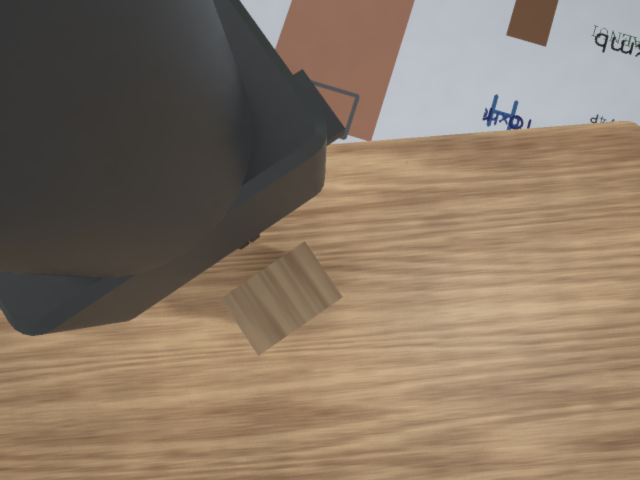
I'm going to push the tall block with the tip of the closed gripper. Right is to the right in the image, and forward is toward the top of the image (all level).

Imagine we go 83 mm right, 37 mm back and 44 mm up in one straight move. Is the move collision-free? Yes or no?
No
